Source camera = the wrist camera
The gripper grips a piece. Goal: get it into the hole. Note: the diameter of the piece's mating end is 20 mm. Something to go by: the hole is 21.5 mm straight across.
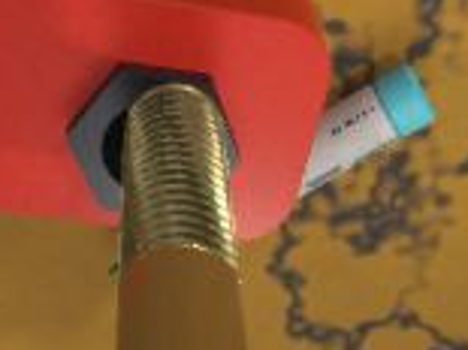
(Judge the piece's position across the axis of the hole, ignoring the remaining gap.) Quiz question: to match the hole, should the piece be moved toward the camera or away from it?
Away from it
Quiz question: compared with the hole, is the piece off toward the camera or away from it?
Toward it
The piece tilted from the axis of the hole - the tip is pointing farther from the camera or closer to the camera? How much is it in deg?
0 degrees
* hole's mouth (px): (153, 150)
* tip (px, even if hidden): (173, 127)
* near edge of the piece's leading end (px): (173, 84)
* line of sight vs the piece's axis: 28 degrees
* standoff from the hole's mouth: 0 mm
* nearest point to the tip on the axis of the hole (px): (153, 151)
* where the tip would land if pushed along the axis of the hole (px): (173, 126)
